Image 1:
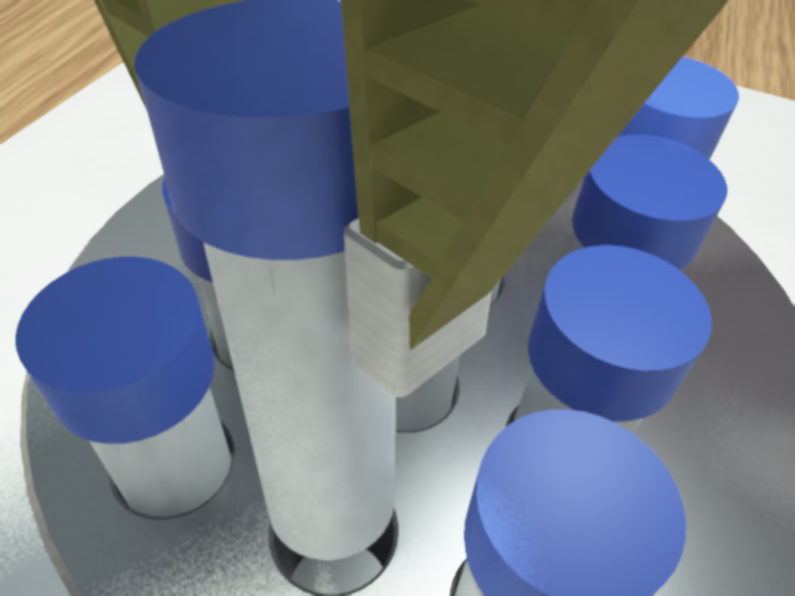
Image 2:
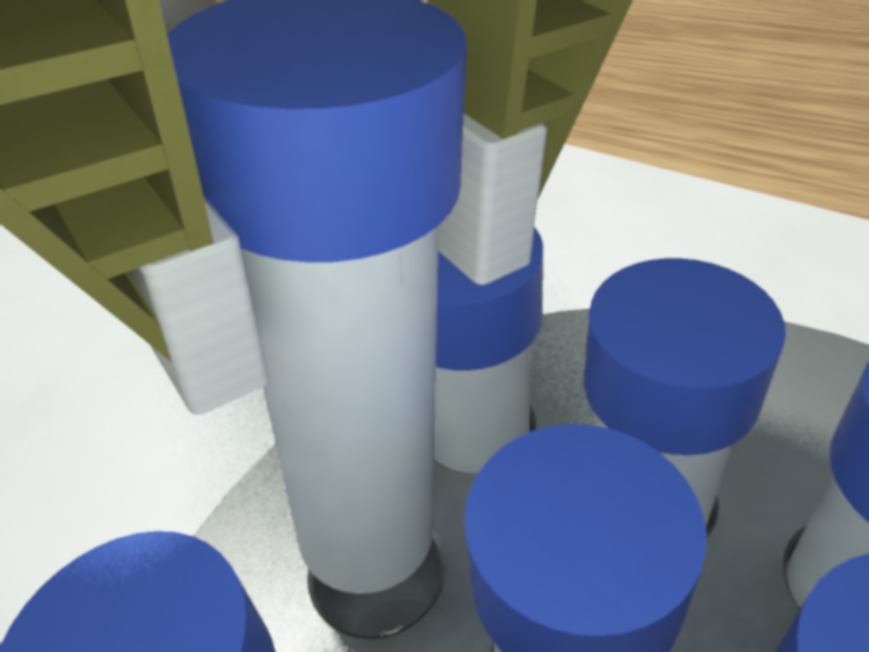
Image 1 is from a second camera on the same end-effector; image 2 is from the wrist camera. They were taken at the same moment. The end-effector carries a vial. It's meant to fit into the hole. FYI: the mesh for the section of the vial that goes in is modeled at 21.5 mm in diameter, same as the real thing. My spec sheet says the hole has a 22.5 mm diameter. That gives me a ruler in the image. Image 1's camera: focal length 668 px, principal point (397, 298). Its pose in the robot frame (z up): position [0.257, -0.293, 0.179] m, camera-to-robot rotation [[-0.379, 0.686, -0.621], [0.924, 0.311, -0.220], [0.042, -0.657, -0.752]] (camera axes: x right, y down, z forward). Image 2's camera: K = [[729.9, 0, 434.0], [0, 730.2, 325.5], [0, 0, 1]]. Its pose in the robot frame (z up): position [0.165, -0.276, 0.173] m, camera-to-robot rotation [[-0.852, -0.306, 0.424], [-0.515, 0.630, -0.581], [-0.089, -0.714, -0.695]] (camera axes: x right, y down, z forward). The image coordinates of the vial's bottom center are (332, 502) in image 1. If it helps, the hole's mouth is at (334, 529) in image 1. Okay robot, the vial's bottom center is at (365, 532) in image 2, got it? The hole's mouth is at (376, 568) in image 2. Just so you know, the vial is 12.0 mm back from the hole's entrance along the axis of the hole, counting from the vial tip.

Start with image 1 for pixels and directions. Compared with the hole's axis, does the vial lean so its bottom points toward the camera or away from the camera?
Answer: toward

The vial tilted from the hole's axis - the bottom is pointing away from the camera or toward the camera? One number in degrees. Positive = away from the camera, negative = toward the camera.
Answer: -5.7

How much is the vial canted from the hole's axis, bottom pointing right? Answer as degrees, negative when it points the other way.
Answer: 1.0
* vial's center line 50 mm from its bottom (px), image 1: (308, 287)
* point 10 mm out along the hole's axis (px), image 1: (332, 506)
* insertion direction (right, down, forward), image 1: [-0.04, 0.66, 0.75]
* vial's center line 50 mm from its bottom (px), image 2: (342, 297)
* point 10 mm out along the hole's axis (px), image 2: (367, 539)
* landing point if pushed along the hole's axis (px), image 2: (376, 568)
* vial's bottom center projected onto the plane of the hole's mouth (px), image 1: (334, 529)
